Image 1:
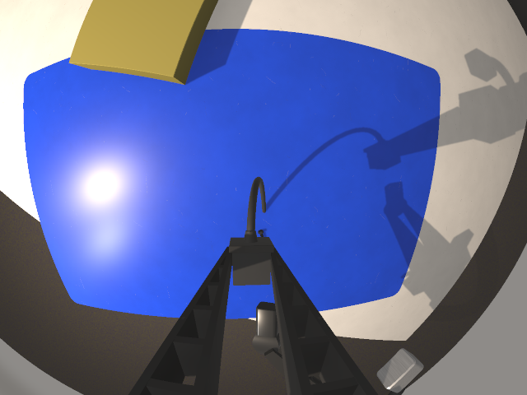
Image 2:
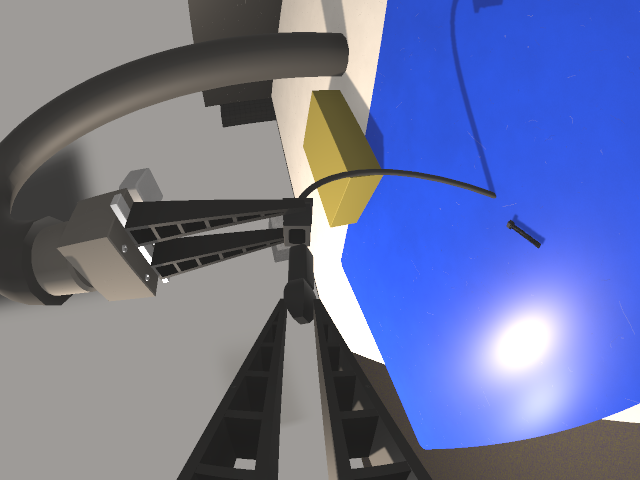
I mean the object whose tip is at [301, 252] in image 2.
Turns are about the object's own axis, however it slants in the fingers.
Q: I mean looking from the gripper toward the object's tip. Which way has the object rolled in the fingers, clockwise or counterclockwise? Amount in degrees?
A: Counterclockwise, 23°
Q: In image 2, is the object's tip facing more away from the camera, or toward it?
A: Away
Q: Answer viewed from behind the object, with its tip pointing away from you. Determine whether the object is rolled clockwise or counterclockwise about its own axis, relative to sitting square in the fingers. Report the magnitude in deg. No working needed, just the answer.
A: Counterclockwise, 23°
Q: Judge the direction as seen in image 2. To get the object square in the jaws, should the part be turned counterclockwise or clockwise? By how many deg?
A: Clockwise, 23°
